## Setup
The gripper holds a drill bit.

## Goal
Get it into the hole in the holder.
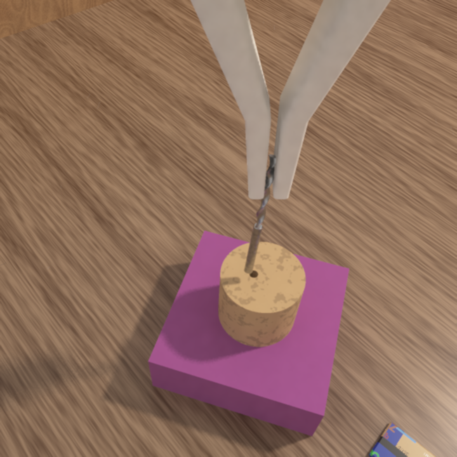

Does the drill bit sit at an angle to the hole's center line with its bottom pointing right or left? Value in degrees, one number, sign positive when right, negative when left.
-3
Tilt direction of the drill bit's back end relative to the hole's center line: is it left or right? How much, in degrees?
Right, 3°
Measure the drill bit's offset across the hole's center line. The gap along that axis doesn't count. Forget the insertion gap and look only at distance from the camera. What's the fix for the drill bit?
Move it away from the camera.
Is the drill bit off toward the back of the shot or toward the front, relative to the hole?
Toward the front
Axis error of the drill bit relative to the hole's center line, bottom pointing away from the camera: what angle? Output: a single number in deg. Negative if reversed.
-8
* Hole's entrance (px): [253, 274]
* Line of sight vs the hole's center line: 35°
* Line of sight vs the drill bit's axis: 42°
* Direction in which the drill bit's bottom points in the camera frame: [-0.12, 0.72, 0.69]
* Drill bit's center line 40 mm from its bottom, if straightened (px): [258, 192]
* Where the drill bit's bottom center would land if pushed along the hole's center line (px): [247, 278]
